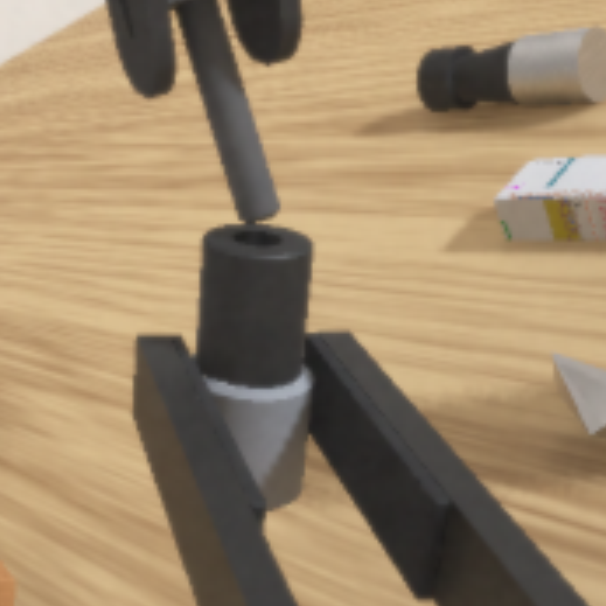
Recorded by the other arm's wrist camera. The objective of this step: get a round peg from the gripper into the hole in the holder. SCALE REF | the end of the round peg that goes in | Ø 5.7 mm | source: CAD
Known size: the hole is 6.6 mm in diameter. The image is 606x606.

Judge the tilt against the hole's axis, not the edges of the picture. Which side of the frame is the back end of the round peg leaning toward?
Left

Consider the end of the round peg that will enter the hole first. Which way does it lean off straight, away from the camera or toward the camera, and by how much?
Toward the camera, 7°

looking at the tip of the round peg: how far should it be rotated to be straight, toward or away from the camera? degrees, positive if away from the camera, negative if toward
+7°

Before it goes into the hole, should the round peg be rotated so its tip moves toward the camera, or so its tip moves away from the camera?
It should be rotated so its tip moves away from the camera.
